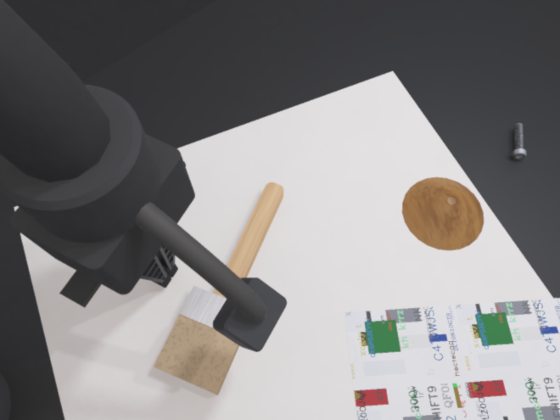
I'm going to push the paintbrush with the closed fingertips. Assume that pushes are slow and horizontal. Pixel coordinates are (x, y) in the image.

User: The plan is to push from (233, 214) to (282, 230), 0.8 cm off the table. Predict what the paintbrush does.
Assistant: It slides, and turns clockwise by about 20° (seen from above).
